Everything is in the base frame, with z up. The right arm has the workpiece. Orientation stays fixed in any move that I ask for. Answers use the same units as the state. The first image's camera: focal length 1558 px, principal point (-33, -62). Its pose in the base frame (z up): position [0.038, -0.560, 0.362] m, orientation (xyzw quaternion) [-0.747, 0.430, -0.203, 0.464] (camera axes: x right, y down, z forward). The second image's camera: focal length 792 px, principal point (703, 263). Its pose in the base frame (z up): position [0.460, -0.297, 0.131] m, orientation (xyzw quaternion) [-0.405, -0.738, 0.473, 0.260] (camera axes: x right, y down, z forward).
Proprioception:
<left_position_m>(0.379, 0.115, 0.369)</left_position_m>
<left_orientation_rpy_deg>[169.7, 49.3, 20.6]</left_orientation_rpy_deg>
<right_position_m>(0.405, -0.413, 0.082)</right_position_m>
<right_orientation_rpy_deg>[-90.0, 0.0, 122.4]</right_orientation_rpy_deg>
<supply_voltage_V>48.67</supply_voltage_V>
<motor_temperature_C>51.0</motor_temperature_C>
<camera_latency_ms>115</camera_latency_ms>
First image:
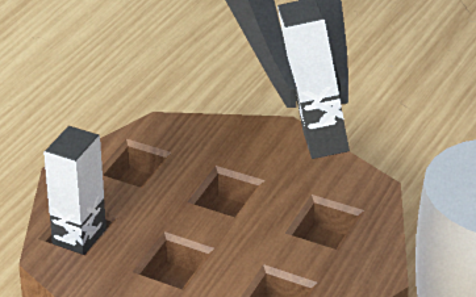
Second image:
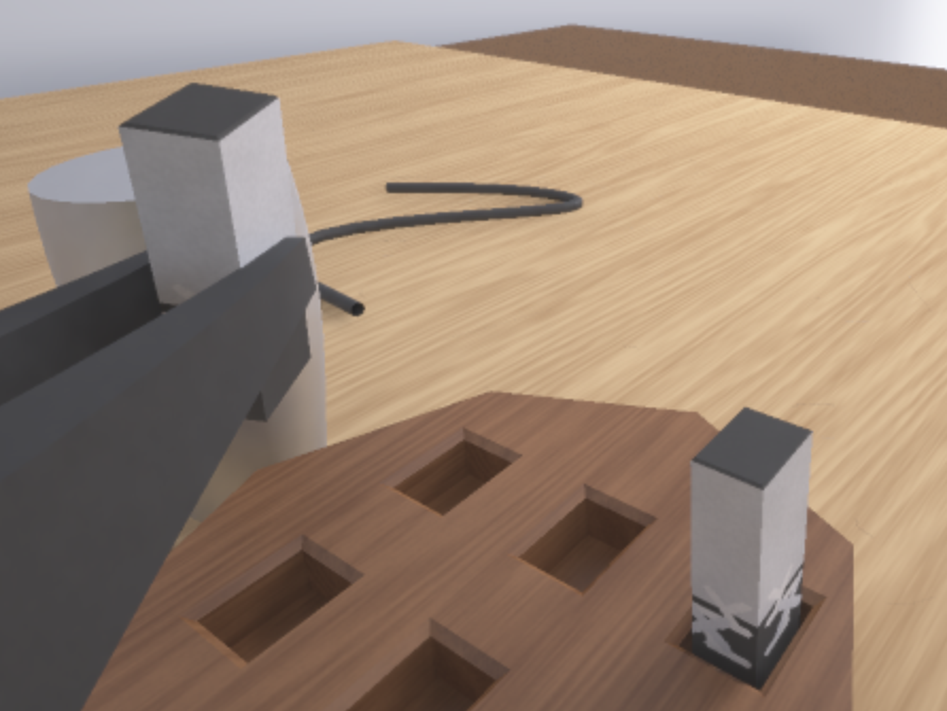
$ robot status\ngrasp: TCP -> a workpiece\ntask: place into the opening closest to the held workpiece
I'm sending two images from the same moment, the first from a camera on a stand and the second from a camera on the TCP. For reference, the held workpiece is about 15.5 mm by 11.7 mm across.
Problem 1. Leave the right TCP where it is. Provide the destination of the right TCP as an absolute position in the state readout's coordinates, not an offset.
(0.405, -0.413, 0.082)
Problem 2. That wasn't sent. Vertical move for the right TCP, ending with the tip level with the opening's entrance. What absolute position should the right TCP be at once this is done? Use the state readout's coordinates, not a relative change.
(0.405, -0.413, 0.045)
